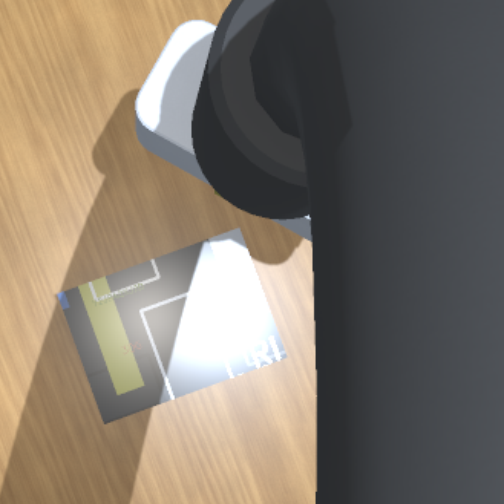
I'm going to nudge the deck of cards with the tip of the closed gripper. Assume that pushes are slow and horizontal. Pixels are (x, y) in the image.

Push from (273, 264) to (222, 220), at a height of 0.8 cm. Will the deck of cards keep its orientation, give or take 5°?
No
